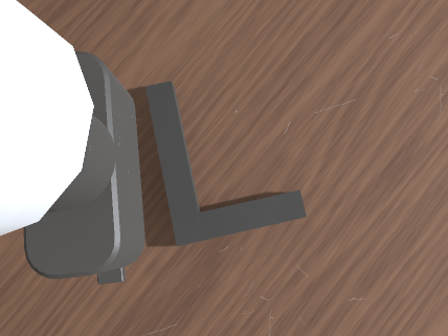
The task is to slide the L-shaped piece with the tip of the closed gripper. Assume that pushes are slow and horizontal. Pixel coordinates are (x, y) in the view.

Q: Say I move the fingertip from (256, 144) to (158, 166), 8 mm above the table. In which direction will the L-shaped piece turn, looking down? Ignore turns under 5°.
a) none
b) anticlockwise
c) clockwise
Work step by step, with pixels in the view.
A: In the view, it goes mostly left.
The center of mass is at (204, 182).
The push's line passes above the center of mass.
Pushing left, above the center of mass, turns it counterclockwise.
Answer: b
